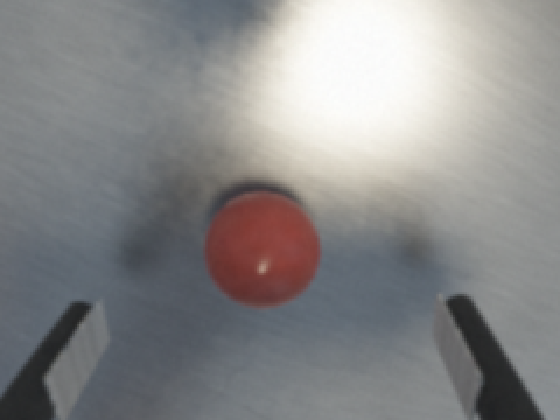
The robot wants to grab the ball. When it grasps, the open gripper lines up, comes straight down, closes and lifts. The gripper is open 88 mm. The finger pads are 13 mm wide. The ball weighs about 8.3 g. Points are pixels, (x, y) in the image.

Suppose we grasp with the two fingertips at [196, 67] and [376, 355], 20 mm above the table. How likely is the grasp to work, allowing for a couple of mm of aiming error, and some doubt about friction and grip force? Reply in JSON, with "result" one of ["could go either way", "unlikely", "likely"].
{"result": "could go either way"}
